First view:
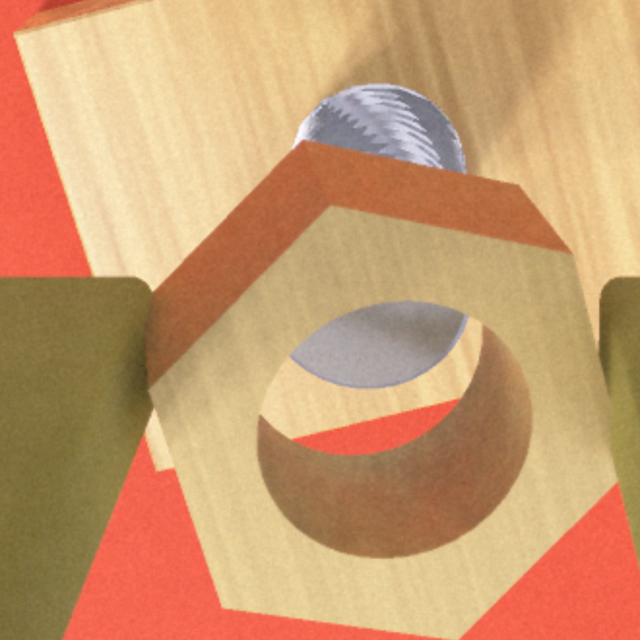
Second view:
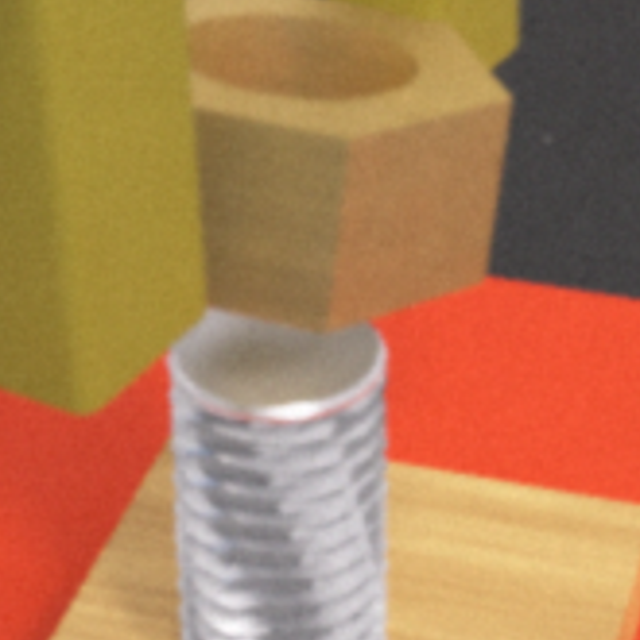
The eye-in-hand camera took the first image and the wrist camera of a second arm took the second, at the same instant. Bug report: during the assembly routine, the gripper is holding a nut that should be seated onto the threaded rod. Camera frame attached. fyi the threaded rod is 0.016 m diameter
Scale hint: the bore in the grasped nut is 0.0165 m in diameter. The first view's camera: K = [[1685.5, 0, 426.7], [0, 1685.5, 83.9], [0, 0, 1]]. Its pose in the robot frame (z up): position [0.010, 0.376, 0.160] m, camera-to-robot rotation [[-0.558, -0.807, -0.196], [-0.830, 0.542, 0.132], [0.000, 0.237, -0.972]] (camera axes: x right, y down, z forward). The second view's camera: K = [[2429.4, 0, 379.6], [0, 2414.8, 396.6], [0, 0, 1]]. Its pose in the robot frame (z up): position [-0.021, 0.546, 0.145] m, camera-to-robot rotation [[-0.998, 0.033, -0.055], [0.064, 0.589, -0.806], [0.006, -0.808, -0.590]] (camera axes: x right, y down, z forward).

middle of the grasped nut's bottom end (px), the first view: [361, 341]
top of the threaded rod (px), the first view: [366, 292]
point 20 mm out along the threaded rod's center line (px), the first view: [354, 410]
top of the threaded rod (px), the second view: [277, 348]
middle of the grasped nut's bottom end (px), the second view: [275, 241]
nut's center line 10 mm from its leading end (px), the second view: [289, 105]
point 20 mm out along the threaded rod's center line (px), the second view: [271, 101]
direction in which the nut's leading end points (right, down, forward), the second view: [-0.12, 0.88, 0.45]
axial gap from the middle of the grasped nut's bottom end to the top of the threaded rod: 9.0 mm
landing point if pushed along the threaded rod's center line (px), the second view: [278, 348]
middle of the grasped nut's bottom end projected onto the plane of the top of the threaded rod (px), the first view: [366, 292]

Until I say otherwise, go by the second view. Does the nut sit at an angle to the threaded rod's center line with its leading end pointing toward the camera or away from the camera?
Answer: toward

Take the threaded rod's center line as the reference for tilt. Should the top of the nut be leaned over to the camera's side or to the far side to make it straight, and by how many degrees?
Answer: To the camera's side, 9 degrees.

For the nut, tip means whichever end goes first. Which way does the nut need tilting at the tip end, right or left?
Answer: Right

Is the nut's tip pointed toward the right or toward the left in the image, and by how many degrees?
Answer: Toward the left, 7°

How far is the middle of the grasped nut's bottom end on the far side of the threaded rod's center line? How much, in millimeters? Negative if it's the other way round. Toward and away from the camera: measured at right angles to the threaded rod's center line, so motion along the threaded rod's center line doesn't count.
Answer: 0.0
